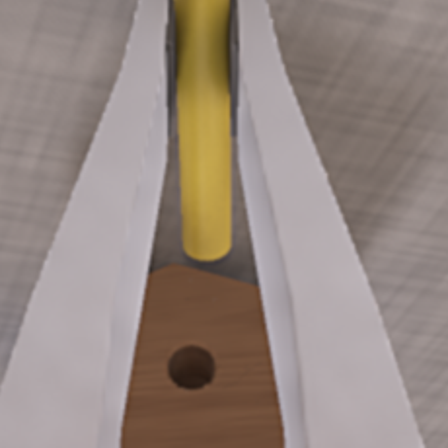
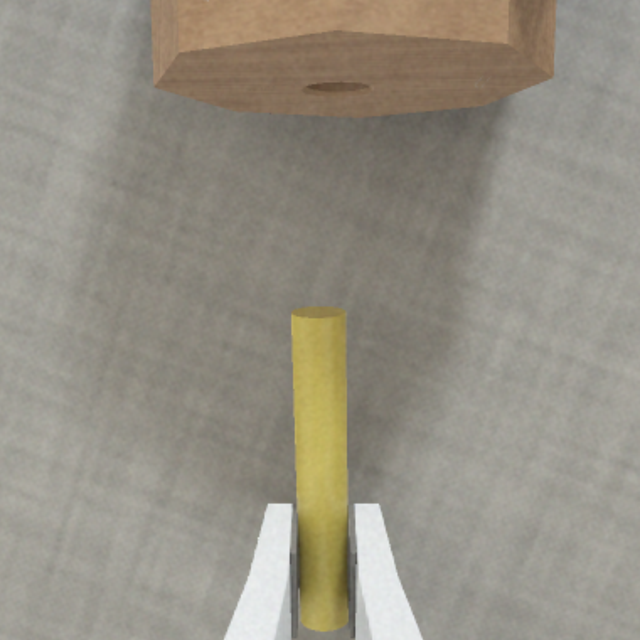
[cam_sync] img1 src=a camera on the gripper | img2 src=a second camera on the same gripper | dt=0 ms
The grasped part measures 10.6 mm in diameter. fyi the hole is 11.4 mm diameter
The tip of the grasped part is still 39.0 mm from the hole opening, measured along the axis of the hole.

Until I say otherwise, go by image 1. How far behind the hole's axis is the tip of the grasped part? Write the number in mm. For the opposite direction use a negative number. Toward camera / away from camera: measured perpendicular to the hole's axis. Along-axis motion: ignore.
7

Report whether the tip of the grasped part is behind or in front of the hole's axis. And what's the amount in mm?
behind, 7 mm

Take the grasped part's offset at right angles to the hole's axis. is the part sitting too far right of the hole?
yes

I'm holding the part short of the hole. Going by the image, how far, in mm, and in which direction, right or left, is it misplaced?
4 mm, right

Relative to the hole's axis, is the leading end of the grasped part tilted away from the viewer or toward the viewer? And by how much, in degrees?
toward, 11.4°

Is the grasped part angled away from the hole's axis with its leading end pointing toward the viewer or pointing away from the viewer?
toward

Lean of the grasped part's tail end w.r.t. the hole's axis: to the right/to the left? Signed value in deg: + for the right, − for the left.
-0.5

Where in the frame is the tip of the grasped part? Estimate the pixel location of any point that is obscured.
(206, 243)

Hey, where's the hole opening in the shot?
(191, 365)

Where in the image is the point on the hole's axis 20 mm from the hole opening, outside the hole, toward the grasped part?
(190, 319)

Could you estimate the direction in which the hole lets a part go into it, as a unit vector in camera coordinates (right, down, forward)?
[0.01, 0.75, 0.66]

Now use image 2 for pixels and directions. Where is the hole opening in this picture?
(337, 89)

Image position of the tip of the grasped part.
(318, 312)

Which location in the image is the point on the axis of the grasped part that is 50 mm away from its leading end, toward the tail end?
(323, 545)

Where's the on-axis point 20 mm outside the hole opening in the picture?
(338, 206)

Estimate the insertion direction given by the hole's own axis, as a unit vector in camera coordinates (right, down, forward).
[-0.01, -0.98, -0.20]

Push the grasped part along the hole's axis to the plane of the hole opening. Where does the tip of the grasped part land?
(316, 97)

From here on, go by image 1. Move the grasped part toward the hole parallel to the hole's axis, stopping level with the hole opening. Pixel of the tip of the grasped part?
(207, 337)
